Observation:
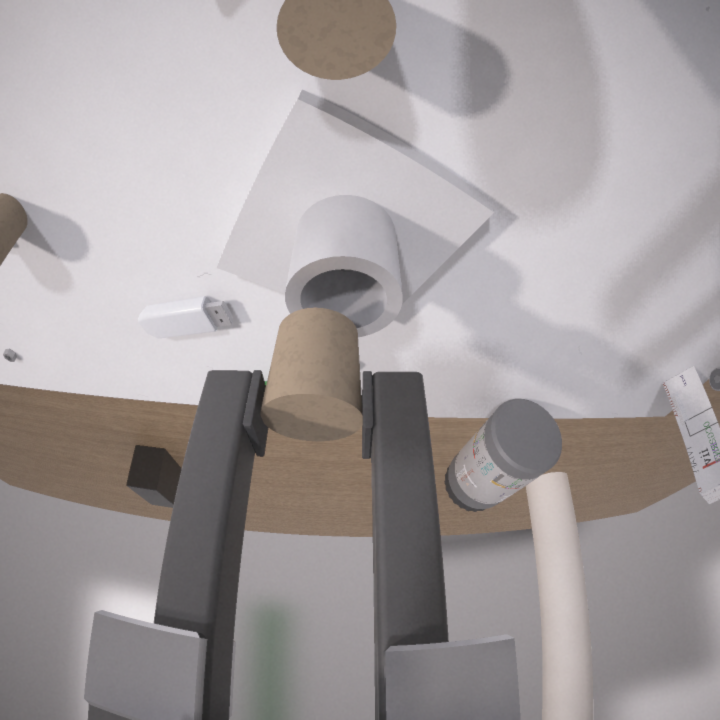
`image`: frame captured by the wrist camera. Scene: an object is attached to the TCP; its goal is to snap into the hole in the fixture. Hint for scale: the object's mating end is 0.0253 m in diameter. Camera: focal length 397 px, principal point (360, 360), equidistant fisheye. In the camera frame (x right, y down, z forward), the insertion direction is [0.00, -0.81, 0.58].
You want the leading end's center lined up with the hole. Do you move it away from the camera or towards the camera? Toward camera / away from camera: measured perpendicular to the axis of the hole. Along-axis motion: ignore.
Towards

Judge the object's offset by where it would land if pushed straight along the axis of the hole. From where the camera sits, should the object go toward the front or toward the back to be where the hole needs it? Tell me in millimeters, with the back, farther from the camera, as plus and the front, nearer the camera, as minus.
-6 mm

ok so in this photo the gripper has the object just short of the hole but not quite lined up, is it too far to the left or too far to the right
too far to the left

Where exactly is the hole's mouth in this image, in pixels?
(343, 301)

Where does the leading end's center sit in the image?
(318, 335)

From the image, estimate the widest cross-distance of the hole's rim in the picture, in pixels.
87 px

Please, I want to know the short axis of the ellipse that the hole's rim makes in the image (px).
60 px

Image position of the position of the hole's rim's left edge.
(300, 299)

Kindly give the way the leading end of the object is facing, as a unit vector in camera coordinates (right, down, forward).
[0.00, -0.81, 0.59]

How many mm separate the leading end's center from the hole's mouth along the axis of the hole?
8 mm

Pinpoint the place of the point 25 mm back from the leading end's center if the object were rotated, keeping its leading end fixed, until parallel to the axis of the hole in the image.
(312, 408)

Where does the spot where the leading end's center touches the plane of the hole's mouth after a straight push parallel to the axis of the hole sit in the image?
(319, 314)
